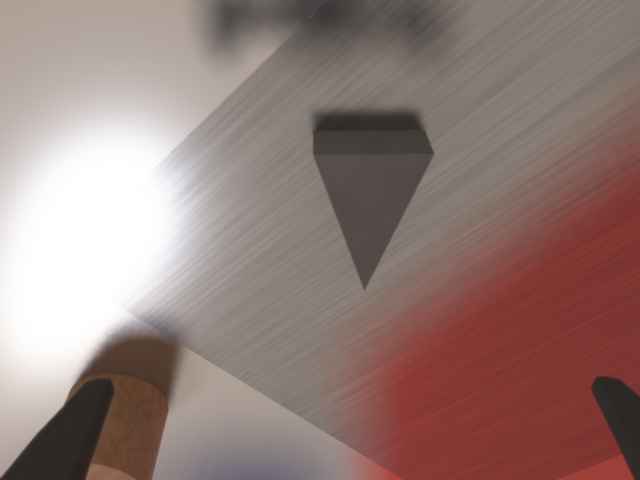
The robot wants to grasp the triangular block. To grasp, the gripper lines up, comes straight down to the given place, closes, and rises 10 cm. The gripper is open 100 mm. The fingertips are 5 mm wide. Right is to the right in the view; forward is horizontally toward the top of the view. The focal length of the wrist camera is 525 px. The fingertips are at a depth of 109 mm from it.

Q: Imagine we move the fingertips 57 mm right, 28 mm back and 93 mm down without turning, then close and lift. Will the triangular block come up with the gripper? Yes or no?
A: No
